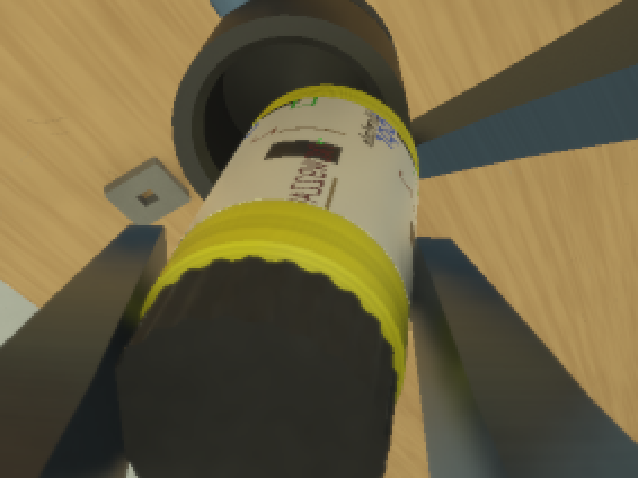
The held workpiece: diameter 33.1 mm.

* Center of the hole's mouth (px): [290, 132]
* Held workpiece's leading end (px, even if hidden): [331, 165]
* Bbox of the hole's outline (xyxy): [201, 46, 379, 212]
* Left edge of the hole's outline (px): [201, 122]
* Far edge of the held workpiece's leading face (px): [321, 233]
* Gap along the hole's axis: 4 mm
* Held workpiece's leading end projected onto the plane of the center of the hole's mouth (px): [331, 157]
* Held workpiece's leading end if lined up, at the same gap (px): [288, 140]
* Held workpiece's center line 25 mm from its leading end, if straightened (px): [327, 227]

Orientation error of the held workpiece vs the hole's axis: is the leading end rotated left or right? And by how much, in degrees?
6 degrees right

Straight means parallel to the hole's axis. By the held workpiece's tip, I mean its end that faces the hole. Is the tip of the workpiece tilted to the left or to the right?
The tip is tilted to the right.

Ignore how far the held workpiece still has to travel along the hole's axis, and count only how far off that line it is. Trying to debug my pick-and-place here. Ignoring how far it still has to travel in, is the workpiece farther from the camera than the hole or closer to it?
Farther

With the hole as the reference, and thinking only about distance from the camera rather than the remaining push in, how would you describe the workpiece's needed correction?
Closer to the camera
